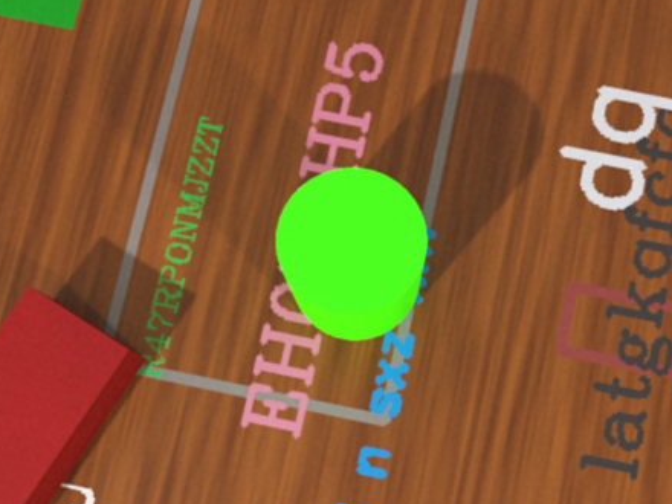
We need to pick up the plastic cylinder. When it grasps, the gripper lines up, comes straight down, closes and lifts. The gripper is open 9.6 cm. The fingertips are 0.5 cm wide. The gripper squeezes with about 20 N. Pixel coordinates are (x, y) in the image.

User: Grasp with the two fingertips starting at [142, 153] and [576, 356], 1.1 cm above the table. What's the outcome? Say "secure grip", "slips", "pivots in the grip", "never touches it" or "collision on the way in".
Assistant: secure grip
